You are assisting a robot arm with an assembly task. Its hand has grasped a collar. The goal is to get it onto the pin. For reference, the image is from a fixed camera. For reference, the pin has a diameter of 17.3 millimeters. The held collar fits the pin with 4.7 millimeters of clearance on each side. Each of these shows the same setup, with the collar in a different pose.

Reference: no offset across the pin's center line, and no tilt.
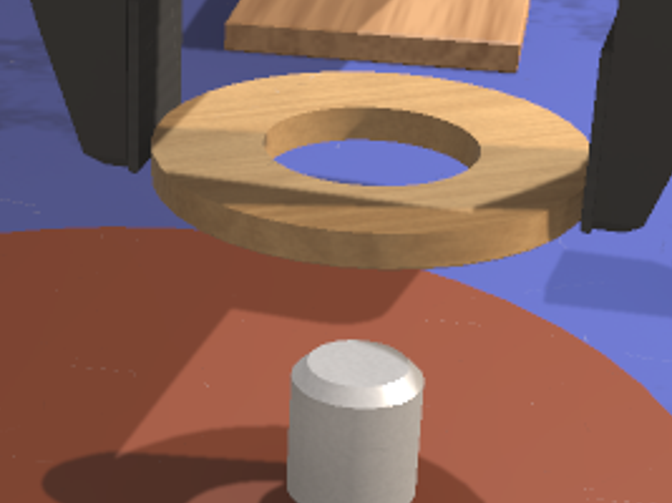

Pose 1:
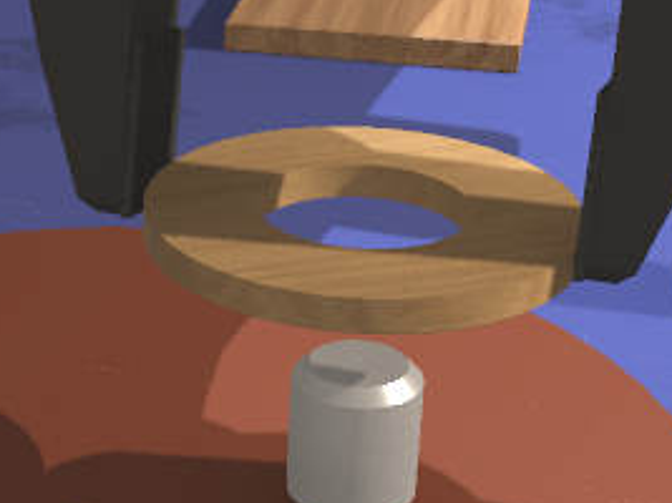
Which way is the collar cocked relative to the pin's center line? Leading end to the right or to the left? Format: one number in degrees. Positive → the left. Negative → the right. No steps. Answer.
0

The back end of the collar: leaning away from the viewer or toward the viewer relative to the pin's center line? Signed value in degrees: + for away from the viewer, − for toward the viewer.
0

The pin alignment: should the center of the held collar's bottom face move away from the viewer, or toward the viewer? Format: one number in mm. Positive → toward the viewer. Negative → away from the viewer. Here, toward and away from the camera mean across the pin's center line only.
-3.0

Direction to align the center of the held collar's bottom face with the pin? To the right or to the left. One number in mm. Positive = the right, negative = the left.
0.6
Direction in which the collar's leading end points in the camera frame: [-0.01, 0.88, 0.47]

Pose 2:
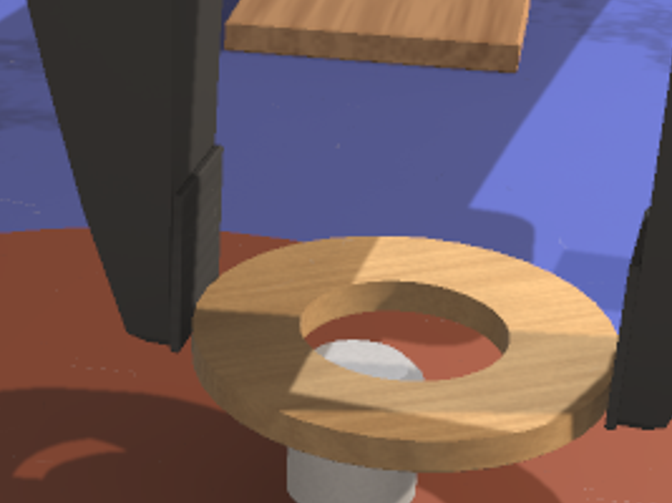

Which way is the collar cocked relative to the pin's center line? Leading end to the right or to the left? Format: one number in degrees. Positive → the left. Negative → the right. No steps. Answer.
1

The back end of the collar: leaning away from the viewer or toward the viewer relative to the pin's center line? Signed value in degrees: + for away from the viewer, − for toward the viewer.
-2

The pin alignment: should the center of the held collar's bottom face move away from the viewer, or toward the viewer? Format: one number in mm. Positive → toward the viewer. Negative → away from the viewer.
-1.1

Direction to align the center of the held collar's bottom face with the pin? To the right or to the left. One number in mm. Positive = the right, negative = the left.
-5.5
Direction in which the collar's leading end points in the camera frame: [-0.02, 0.87, 0.50]

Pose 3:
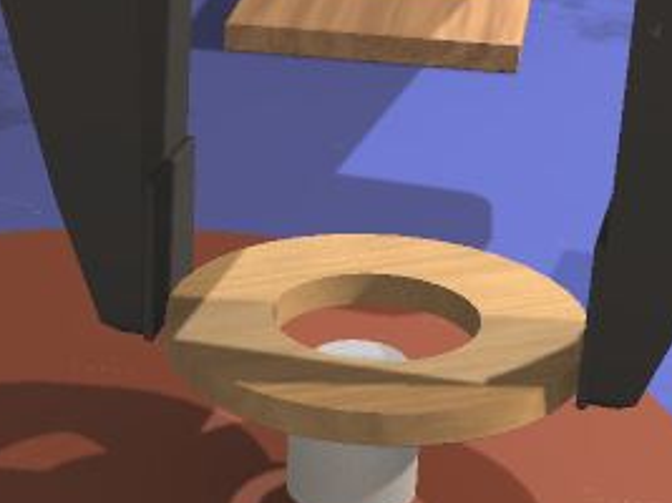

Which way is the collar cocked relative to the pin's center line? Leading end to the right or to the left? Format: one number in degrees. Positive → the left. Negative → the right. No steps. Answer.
0

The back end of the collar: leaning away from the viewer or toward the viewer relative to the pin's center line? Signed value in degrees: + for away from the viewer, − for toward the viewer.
1

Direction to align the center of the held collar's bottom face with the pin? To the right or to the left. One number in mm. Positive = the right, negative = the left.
-2.0
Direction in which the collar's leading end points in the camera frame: [-0.01, 0.89, 0.45]

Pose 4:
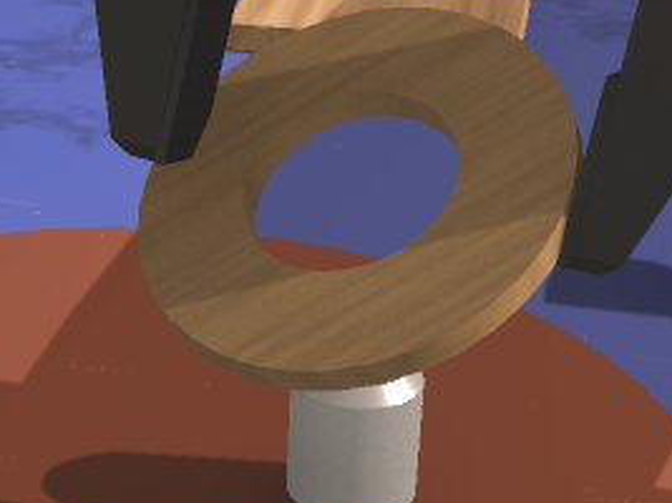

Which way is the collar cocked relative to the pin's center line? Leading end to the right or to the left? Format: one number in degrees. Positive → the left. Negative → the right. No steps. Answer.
-18

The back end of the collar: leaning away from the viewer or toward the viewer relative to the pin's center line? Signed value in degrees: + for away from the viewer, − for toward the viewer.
-29

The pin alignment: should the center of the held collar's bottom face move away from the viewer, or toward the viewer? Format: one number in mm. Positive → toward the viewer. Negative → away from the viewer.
-7.3

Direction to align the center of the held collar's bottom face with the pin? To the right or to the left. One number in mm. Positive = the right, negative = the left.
1.0
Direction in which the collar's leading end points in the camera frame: [0.35, 0.54, 0.77]

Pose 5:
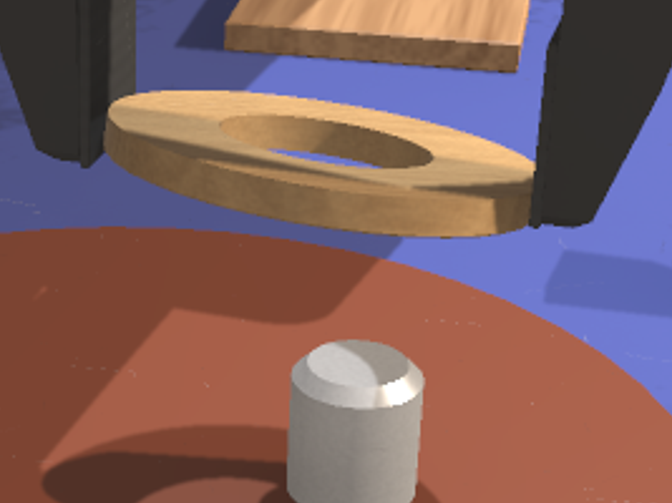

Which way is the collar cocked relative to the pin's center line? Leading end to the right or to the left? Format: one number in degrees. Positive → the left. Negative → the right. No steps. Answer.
7

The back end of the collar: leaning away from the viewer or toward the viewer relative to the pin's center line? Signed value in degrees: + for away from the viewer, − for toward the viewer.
10

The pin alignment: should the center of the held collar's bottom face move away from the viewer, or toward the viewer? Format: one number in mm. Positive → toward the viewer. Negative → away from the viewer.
-0.8

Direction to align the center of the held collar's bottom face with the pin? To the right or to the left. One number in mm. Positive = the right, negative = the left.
6.1
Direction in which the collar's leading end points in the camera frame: [-0.14, 0.94, 0.32]

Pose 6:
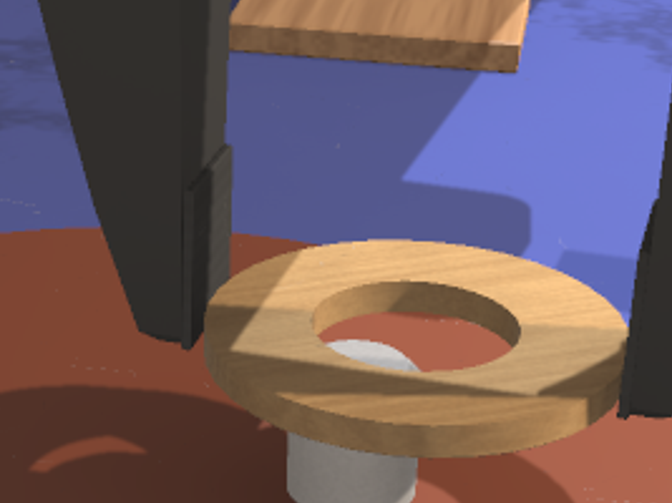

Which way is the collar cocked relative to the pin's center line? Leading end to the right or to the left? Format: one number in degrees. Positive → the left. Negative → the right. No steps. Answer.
0

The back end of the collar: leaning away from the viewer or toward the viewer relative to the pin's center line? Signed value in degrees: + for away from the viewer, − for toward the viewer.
1

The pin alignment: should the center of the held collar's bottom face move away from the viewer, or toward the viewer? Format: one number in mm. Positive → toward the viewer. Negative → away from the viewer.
-0.1

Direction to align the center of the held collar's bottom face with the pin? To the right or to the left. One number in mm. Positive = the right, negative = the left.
-7.0
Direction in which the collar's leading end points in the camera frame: [0.00, 0.89, 0.46]

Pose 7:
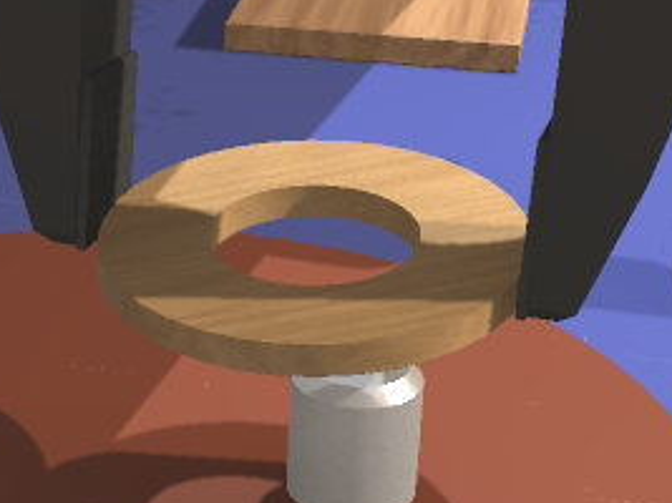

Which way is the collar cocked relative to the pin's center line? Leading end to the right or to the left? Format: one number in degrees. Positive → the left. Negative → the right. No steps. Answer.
-2

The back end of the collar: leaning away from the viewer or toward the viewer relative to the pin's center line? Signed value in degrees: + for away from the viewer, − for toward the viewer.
-4

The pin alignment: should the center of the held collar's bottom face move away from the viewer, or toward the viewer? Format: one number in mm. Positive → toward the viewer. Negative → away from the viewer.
-1.0

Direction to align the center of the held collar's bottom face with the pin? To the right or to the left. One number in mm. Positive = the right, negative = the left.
6.4
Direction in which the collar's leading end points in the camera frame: [0.04, 0.85, 0.53]
